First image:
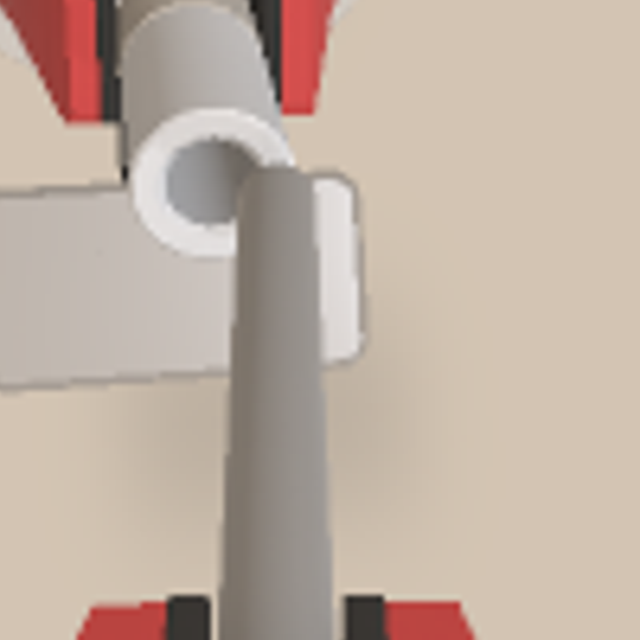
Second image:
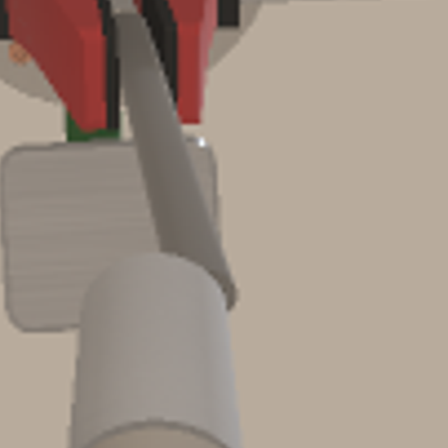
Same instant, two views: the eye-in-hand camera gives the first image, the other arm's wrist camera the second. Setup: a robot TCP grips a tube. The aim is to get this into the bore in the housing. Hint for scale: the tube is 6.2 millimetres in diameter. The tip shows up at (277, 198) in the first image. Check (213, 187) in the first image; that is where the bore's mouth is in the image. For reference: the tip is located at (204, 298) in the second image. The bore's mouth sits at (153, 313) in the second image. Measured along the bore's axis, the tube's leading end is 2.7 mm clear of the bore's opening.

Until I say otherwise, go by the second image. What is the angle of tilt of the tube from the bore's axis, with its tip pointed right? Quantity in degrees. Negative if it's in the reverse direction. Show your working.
Tip at (204, 298)
50 mm back along its center line: (145, 93)
If it were straight, that would be at (188, 94)
The difference has a component of 42.3 px left
At about 7.41 px/mm, that's 42.3 / 7.41 = 5.7 mm
Its back end leans asin(5.7 / 50) = 7° that way, so its tip points right
=> +7
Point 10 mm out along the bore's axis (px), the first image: (223, 246)
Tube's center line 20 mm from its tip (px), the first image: (276, 333)
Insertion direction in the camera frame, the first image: [-0.14, -0.45, 0.88]
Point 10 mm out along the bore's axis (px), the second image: (153, 258)
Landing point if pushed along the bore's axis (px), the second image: (206, 314)
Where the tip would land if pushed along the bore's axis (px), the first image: (273, 183)

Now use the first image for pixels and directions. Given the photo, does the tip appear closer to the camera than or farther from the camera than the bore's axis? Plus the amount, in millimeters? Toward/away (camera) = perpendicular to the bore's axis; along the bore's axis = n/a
0.8 mm farther

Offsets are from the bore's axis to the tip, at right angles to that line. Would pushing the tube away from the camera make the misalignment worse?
Yes
